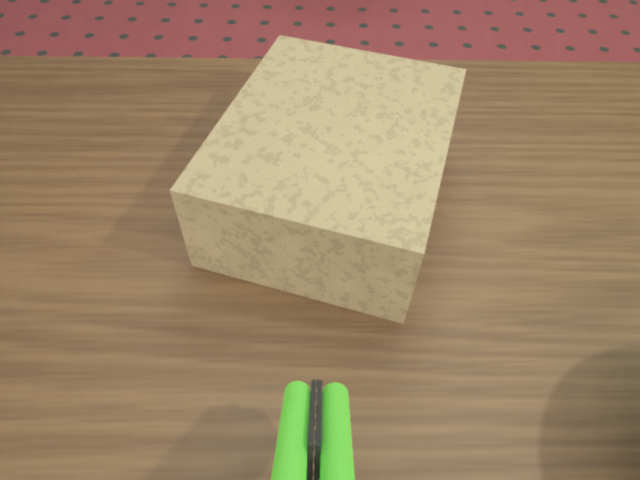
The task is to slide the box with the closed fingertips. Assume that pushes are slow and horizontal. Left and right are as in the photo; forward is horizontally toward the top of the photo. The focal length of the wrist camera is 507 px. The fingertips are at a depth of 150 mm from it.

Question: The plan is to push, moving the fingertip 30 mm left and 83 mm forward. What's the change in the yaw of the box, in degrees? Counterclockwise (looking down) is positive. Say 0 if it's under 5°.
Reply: -16

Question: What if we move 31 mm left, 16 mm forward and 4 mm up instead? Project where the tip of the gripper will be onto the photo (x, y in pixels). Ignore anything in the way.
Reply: (217, 349)

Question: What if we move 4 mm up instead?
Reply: (316, 400)

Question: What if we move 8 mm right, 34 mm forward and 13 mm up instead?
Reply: (341, 284)
